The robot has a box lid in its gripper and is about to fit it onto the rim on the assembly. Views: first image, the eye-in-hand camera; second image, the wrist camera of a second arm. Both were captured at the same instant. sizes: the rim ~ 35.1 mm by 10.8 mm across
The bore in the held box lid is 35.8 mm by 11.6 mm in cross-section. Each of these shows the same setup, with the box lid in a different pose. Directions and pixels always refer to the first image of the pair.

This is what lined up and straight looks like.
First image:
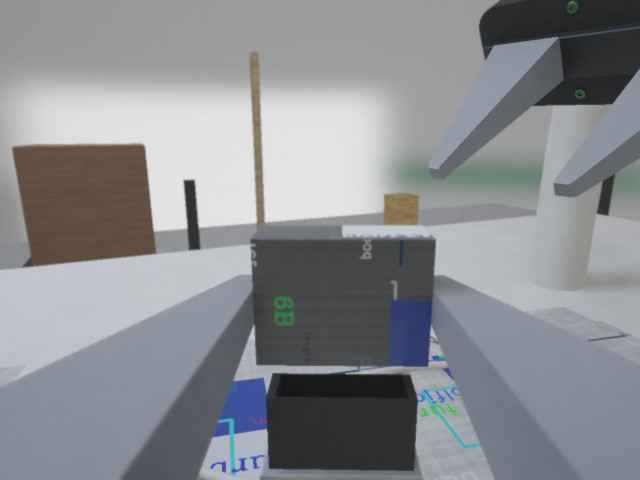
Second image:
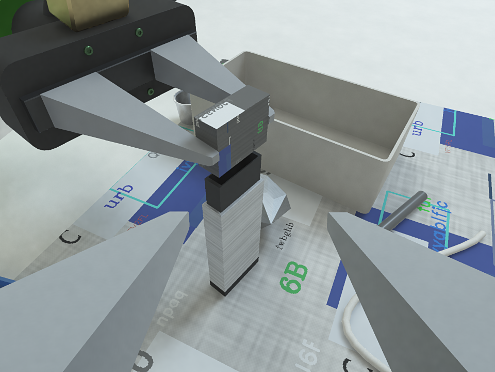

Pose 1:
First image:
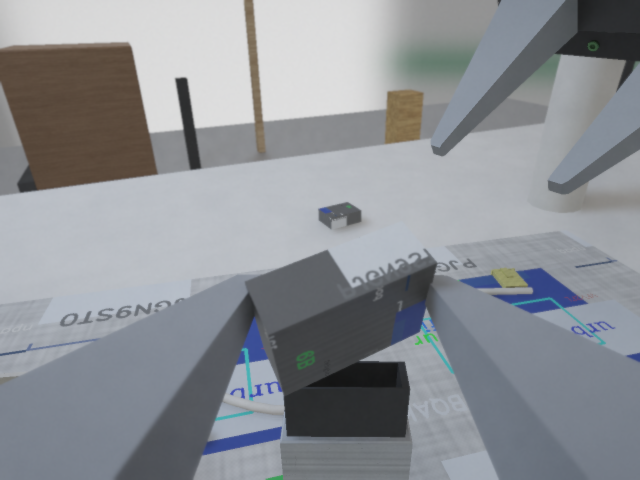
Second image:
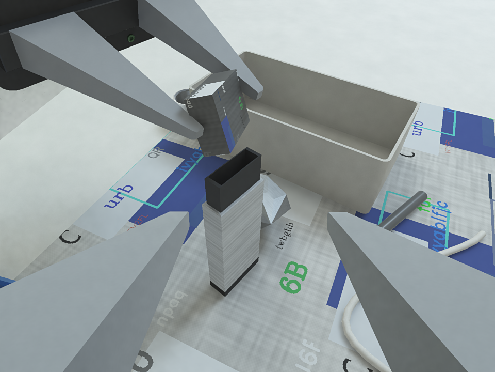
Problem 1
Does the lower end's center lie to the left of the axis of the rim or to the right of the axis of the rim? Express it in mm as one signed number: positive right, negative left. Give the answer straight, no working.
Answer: -1.0
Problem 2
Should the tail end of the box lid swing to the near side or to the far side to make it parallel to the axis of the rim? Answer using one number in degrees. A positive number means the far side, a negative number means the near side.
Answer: +21
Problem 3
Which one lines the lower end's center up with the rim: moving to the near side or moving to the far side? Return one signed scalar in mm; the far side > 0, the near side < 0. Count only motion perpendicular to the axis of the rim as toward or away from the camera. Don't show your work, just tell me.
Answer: +4.6

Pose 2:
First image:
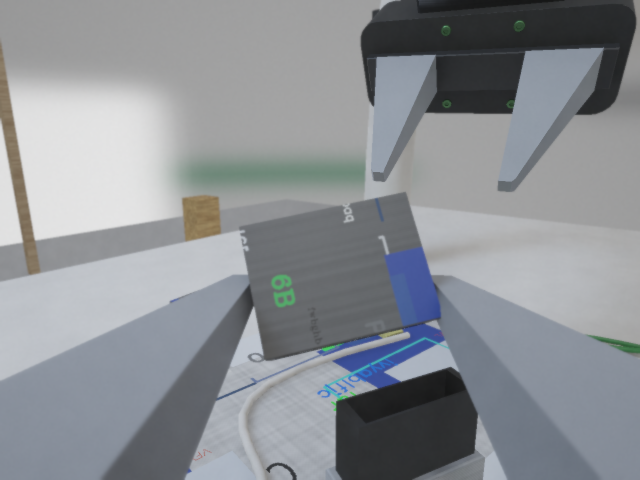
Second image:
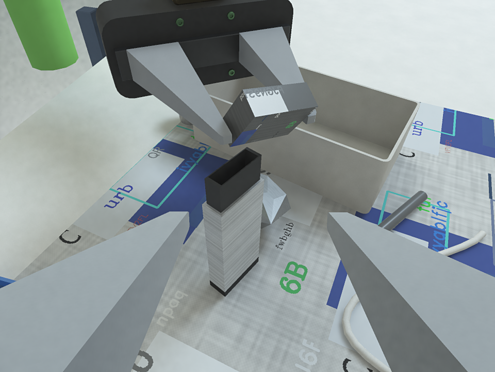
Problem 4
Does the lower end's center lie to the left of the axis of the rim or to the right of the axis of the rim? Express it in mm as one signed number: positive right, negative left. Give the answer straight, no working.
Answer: -13.5
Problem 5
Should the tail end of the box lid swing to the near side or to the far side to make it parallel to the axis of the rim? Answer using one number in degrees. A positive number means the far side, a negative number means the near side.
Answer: -27
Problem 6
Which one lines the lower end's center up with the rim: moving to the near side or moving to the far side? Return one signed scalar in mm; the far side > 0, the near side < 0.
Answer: +7.3

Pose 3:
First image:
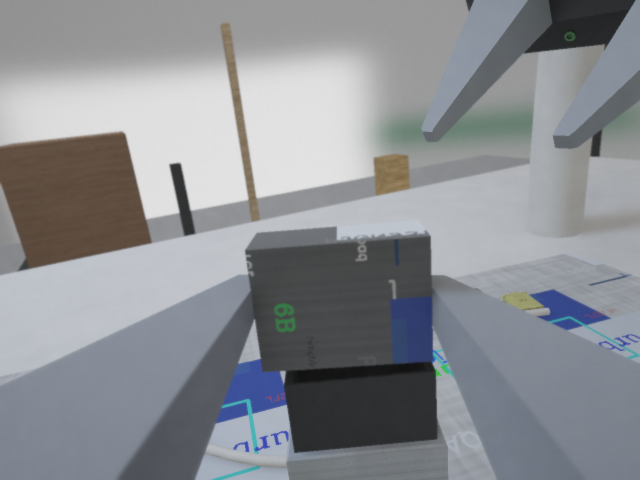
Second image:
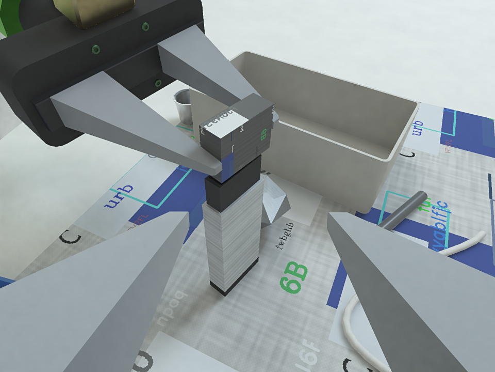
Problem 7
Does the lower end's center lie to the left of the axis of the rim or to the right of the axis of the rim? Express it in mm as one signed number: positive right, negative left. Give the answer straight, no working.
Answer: -2.4
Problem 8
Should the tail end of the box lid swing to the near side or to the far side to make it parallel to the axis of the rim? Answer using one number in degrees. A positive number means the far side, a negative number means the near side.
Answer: -2
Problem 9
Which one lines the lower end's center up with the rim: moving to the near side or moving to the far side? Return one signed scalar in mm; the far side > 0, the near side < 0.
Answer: -0.1

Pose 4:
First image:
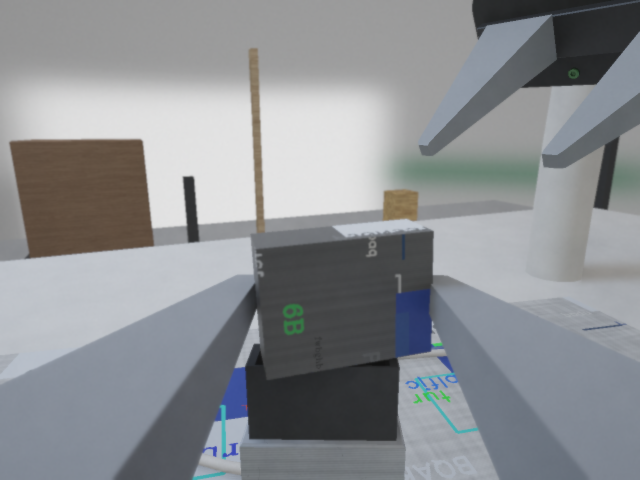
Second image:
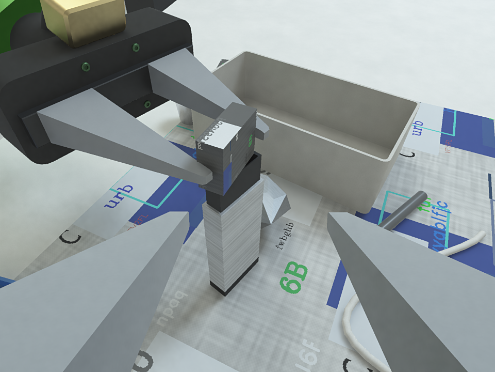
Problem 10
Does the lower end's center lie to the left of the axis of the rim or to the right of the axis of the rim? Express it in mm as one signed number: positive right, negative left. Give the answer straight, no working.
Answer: +5.0
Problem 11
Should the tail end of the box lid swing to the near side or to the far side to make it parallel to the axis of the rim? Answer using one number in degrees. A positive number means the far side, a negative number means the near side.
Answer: 0
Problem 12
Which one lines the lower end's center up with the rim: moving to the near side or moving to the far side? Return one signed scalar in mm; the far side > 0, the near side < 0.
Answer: 0.0

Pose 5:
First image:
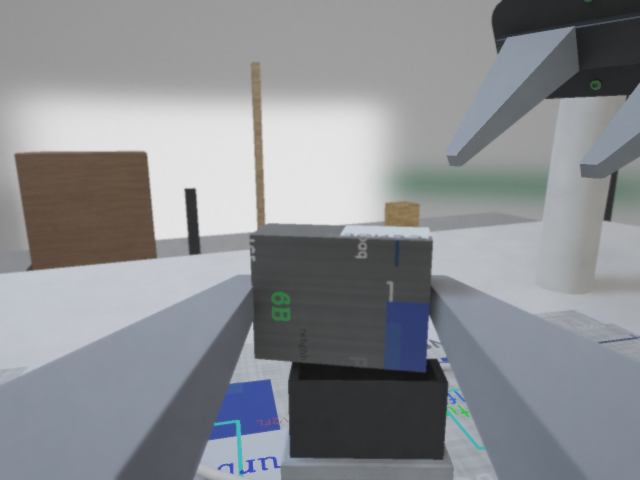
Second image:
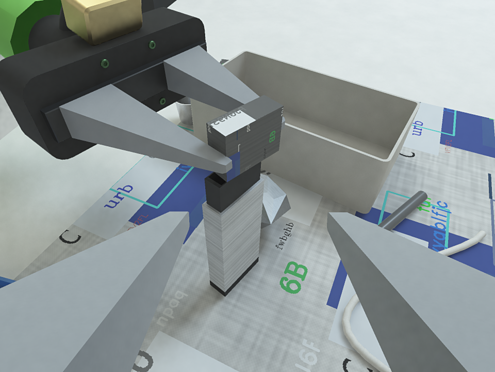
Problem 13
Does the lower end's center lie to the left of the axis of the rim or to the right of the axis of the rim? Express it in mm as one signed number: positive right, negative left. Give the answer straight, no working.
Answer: -5.9
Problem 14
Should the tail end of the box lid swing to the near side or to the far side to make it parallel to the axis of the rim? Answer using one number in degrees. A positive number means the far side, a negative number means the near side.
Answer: 0
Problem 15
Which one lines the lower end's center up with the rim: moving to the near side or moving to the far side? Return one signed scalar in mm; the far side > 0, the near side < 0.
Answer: -3.0
